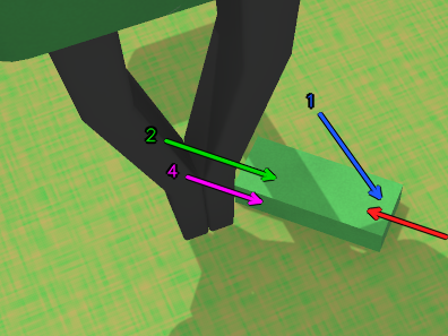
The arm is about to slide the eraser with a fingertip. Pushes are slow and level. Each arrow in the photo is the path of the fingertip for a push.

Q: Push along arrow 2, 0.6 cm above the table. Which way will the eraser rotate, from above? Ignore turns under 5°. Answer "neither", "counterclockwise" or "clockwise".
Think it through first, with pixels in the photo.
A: The push goes from (166, 140) to (273, 177).
In the photo, it goes mostly right.
The center of mass is at (318, 193).
The push's line passes through the center of mass.
Pushing right, through the center of mass, slides it with almost no turn.
Answer: neither
